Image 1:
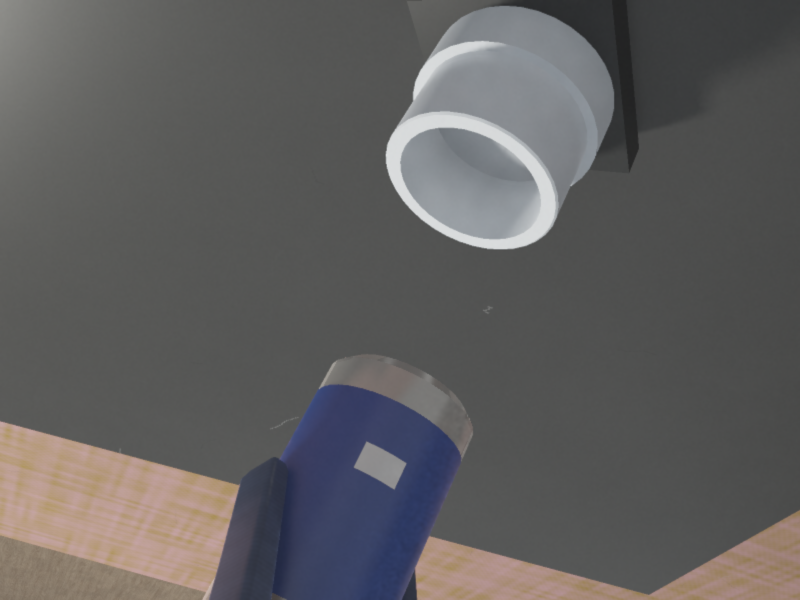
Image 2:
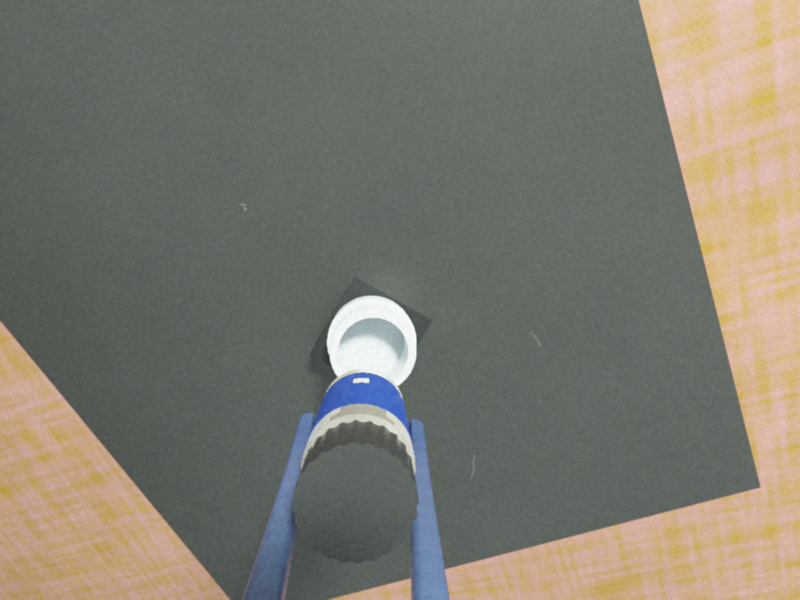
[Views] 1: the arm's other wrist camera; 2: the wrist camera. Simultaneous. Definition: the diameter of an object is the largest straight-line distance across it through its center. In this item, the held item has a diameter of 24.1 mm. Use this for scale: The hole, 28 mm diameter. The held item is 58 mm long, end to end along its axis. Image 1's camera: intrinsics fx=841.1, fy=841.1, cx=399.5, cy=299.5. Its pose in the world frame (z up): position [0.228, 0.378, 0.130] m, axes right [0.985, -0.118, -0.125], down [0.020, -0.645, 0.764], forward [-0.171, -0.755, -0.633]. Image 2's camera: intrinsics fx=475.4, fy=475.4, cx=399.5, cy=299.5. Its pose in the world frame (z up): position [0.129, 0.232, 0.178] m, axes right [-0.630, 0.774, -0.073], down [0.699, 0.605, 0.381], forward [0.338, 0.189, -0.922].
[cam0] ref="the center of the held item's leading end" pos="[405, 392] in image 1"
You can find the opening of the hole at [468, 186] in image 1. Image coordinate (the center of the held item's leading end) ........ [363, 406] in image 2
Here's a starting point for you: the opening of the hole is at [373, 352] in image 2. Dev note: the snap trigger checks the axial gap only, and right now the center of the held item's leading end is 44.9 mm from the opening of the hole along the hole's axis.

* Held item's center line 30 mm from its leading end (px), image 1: [316, 573]
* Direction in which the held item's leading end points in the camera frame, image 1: [0.41, -0.78, 0.47]
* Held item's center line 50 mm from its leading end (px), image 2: [357, 484]
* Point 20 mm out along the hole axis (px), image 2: [374, 365]
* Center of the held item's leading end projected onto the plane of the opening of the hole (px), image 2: [362, 367]
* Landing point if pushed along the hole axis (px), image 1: [505, 193]
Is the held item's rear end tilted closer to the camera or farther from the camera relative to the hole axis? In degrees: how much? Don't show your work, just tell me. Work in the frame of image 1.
Farther, 3°
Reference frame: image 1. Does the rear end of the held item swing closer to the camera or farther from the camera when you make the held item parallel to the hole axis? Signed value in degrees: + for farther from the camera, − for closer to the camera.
-3
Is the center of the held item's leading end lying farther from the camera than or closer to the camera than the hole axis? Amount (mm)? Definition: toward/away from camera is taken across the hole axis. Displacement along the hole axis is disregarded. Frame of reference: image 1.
Closer, 3 mm
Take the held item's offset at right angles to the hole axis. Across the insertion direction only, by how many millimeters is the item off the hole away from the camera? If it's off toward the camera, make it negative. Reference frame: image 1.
-3 mm
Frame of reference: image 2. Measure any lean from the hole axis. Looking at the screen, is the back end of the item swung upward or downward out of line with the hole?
upward
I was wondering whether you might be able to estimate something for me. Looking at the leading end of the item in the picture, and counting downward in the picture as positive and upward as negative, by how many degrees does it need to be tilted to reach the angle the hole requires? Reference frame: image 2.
-2°
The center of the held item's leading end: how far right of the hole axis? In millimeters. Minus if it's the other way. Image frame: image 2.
-4
